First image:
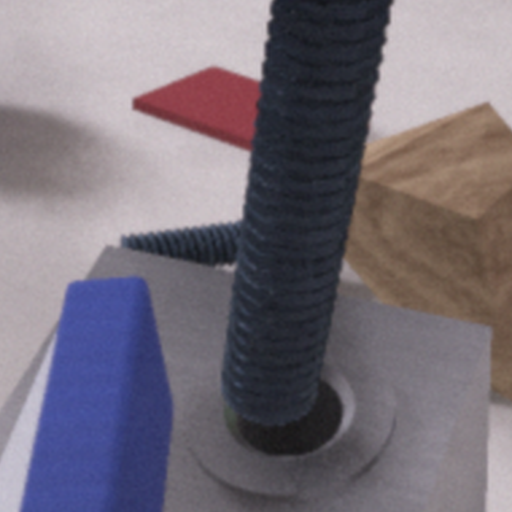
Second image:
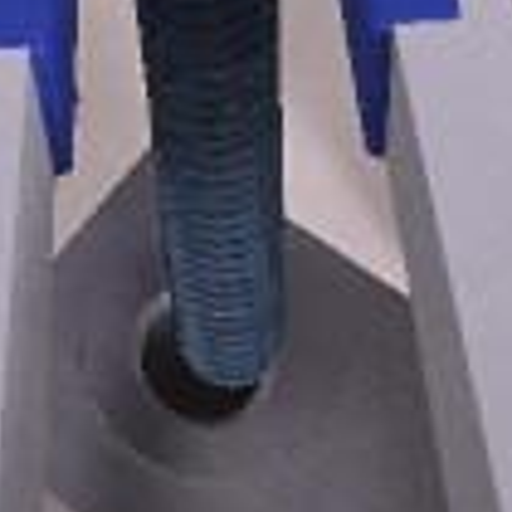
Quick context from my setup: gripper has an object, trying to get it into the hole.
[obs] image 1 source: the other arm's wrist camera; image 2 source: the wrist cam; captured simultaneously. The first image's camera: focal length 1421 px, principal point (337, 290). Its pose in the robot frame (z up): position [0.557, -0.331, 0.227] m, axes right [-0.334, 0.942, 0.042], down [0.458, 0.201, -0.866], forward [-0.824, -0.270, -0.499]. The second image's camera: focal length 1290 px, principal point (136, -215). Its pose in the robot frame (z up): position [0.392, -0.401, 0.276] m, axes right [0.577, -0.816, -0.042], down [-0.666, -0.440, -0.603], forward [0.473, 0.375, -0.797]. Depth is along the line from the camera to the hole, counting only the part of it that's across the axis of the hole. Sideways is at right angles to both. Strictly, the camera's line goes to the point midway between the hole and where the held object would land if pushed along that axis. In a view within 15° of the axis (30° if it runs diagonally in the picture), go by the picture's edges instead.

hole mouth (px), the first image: (289, 406)
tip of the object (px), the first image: (268, 391)
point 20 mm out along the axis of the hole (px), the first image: (274, 295)
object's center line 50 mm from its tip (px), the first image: (325, 40)
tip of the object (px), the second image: (230, 334)
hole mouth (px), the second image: (203, 353)
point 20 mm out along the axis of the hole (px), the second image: (237, 251)
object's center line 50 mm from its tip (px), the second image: (209, 29)
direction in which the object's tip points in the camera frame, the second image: [0.08, 0.77, 0.63]
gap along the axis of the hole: 4.0 mm
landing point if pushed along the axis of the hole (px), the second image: (224, 353)
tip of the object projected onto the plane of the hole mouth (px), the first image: (271, 411)
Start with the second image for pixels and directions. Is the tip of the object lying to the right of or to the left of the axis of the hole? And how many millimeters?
right, 2.1 mm
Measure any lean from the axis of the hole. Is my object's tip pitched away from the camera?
Yes.
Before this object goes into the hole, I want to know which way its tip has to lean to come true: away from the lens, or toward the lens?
Toward the lens
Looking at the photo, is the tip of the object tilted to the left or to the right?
To the right.
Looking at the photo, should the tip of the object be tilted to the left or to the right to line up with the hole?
To the left.
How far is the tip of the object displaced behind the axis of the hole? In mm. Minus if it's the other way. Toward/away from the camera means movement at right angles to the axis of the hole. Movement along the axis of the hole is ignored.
0.9
